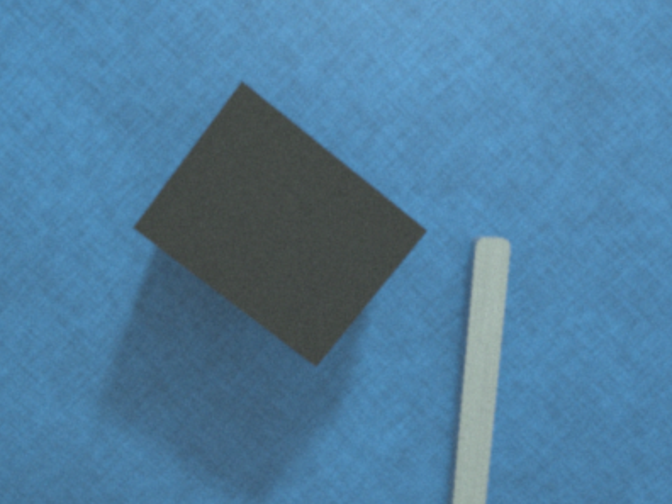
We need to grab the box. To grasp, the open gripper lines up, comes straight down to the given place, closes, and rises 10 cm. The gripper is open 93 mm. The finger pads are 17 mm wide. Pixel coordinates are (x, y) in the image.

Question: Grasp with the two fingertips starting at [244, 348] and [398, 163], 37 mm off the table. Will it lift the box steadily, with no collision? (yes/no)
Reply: yes
